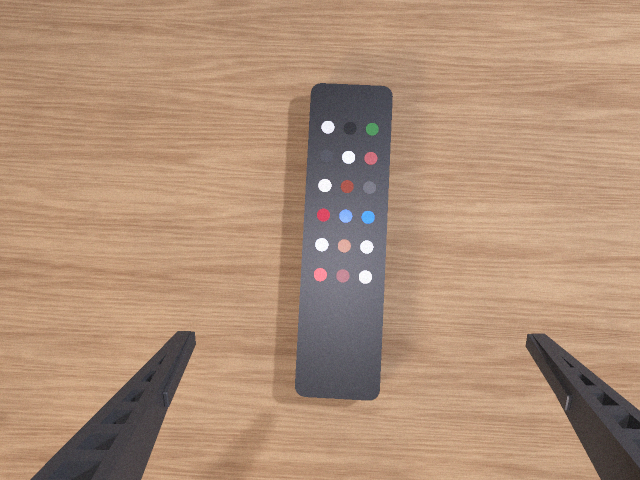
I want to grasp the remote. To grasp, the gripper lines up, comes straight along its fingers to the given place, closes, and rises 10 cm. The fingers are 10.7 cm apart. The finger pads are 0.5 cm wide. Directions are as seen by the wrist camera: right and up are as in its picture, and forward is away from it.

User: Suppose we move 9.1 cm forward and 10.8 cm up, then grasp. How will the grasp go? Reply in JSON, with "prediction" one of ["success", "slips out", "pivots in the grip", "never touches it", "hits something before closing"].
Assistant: {"prediction": "never touches it"}

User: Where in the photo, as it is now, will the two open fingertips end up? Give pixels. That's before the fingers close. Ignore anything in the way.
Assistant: (237, 86) and (455, 85)
